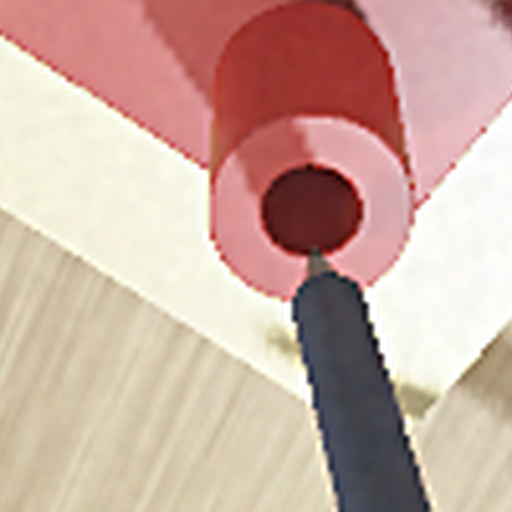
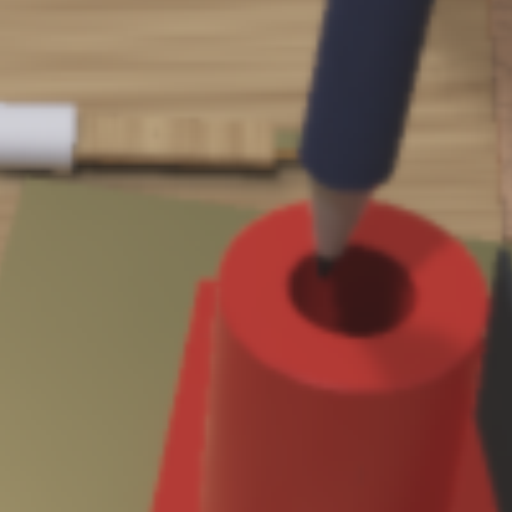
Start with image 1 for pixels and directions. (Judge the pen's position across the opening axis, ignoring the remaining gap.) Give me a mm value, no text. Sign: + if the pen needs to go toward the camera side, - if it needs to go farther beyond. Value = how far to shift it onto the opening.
4

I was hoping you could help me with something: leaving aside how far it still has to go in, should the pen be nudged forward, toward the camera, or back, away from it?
forward

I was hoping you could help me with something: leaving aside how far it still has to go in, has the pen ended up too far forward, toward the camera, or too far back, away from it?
back

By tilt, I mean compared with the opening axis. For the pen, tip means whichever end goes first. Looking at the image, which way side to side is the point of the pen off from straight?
Left
